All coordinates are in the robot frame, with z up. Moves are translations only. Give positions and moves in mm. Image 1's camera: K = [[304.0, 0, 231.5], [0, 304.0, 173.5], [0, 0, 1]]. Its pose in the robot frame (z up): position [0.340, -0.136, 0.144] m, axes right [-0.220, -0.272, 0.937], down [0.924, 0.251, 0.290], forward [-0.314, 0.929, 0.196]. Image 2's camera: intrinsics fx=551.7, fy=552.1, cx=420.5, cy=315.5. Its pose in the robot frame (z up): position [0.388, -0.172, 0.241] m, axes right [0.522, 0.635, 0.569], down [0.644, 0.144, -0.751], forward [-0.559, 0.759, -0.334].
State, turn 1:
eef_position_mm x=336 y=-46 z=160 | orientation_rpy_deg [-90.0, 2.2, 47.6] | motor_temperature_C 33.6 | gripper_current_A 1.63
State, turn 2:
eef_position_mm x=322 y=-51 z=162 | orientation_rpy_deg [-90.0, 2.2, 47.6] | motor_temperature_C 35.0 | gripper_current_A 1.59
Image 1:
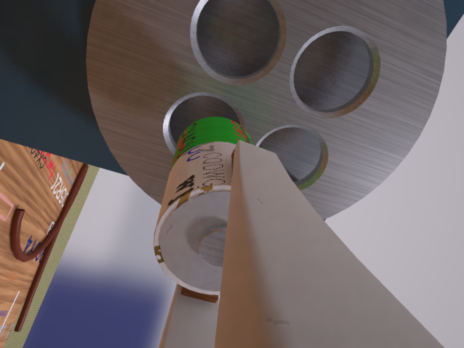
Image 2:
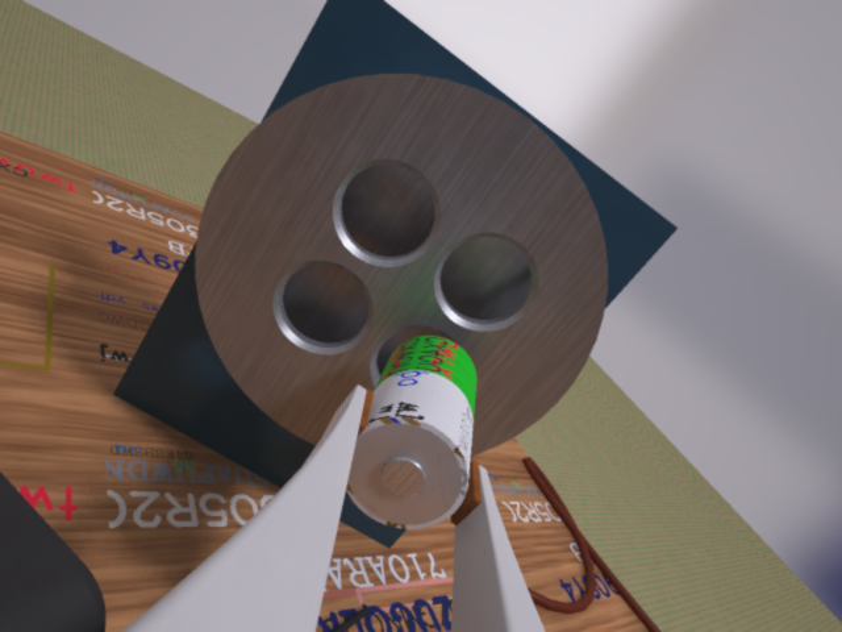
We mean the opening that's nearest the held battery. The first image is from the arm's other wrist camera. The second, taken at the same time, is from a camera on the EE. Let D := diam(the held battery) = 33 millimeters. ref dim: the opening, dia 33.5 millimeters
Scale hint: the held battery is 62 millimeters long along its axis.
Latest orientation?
[-90.0, 2.2, 47.6]
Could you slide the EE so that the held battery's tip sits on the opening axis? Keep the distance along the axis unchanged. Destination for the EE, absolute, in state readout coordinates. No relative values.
x=321 y=-52 z=156
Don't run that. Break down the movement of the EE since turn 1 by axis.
x=-14 y=-5 z=2
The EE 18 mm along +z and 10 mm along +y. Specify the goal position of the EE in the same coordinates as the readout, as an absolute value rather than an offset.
x=322 y=-41 z=180
